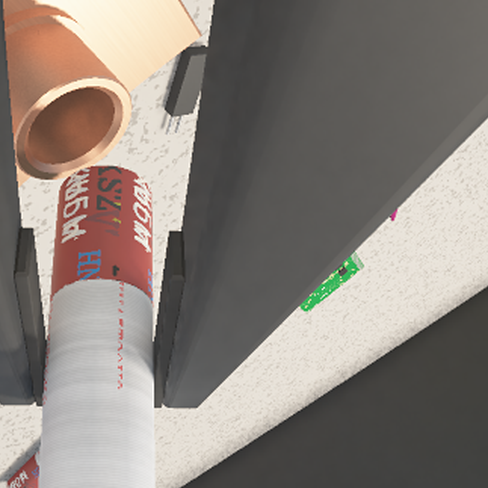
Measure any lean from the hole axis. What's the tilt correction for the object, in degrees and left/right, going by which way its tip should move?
28° left

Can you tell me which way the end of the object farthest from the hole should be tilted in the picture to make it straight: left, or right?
Right

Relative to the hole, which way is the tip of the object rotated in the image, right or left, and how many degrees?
Right, 28 degrees

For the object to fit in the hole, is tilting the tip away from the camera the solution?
No

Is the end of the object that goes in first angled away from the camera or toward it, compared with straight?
away

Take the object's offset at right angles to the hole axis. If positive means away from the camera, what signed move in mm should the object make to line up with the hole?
-7.1 mm

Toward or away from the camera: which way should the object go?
Toward the camera
